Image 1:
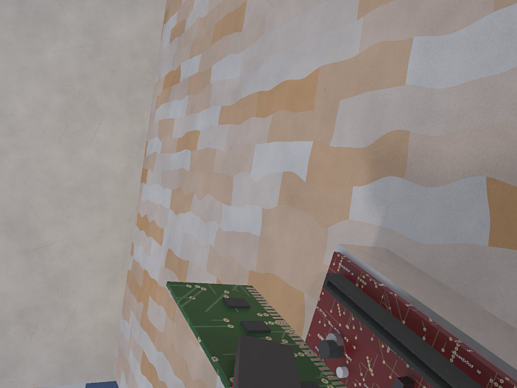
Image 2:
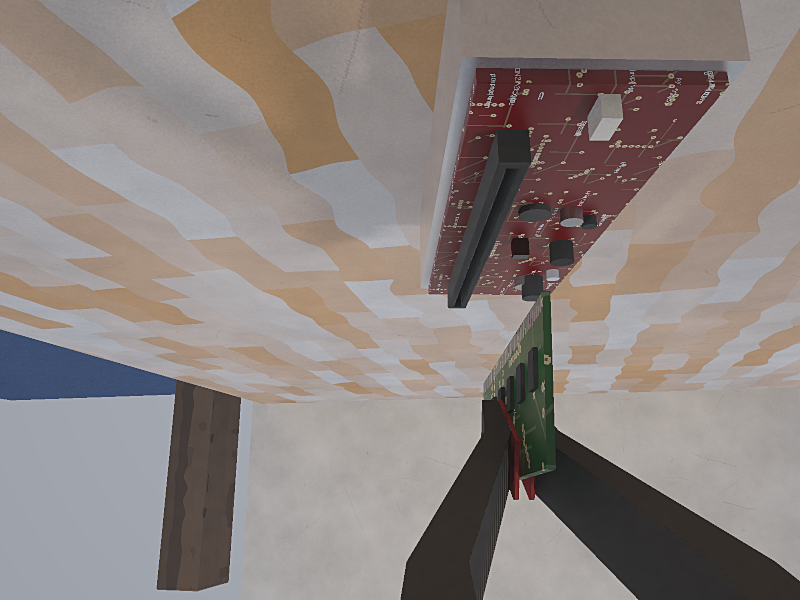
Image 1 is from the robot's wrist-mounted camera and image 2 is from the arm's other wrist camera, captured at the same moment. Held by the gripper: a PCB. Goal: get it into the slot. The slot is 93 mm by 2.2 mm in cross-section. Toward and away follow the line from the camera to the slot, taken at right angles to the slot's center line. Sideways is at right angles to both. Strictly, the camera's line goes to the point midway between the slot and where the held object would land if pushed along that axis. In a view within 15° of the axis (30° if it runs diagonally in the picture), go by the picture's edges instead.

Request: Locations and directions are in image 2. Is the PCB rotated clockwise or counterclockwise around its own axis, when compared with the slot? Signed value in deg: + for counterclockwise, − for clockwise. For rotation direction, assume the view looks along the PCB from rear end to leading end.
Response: 1

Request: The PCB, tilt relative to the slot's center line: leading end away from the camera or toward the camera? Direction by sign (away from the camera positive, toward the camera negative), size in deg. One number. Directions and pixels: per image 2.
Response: 3

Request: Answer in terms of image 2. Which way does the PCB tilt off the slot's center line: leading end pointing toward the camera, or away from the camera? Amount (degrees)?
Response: Away, 3°

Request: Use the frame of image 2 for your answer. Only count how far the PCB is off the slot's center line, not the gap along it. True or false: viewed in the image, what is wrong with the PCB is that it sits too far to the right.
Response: True

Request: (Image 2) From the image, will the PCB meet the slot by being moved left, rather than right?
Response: Yes

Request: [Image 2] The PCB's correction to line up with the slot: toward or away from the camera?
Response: Toward

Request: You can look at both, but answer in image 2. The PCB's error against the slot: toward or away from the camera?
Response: Away
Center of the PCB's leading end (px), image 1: [324, 365]
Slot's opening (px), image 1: [421, 365]
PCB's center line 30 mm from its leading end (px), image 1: [232, 372]
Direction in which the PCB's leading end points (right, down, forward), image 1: [0.84, 0.16, 0.52]
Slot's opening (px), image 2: [477, 257]
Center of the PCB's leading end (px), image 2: [508, 348]
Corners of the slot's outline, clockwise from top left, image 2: [505, 173], [517, 173], [461, 305], [454, 305]
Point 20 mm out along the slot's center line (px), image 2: [480, 335]
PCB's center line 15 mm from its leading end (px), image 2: [508, 405]
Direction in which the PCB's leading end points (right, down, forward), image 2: [0.04, -0.95, 0.32]
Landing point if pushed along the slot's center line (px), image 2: [504, 275]
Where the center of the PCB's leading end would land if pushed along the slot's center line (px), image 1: [376, 361]

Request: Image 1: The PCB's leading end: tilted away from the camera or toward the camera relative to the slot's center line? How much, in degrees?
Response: Away, 3°

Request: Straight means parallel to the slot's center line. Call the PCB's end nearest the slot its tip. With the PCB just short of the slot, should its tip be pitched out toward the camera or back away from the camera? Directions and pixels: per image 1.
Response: Out toward the camera

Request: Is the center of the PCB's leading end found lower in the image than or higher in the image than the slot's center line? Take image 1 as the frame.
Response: Higher
